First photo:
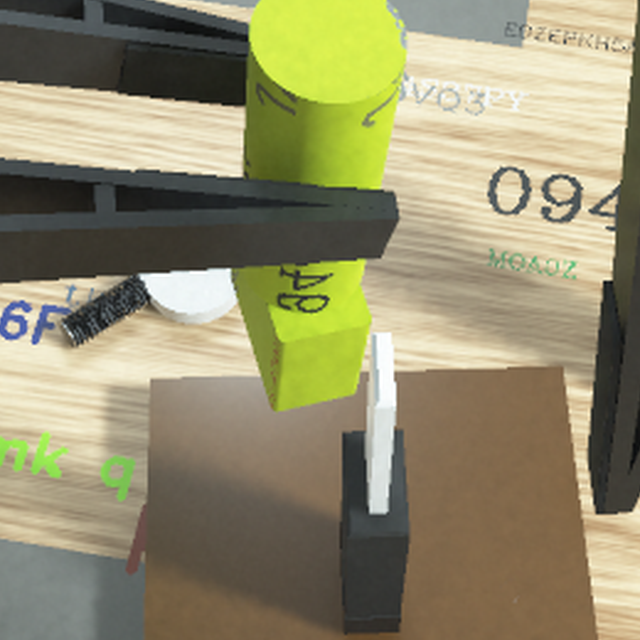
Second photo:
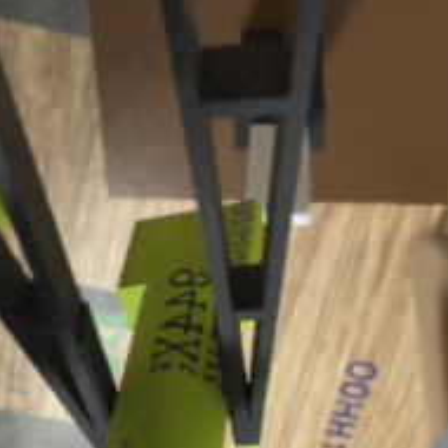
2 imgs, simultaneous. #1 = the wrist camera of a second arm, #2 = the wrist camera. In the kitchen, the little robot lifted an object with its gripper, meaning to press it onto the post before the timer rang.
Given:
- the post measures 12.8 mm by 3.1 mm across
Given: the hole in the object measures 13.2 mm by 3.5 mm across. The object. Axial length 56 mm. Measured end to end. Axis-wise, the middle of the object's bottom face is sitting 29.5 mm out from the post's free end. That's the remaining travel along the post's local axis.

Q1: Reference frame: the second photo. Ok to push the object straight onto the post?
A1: Not yet. Tilt the object's tail end 2 degrees right and 5 degrees toward the camera, pivoting on its leading end. Roll it 15 degrees clockwise, as seen from its tail end. Shift the object 12.7 mm right and 12.4 mm away from the camera. Then slide it straight on.

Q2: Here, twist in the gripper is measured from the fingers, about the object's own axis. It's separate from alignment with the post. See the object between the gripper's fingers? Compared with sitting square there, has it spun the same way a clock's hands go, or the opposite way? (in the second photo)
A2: It has spun the opposite way to a clock's hands, by 10°.

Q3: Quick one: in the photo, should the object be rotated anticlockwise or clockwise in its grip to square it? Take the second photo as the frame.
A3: It should be rotated clockwise in its grip.
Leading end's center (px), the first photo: [292, 332]
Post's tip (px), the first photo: [383, 366]
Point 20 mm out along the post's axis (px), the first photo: [388, 292]
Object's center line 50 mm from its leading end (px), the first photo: [324, 76]
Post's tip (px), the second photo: [277, 218]
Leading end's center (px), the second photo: [204, 236]
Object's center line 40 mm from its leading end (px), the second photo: [171, 412]
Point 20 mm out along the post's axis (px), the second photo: [275, 274]
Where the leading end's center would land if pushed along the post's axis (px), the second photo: [215, 154]
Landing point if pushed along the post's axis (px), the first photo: [296, 440]
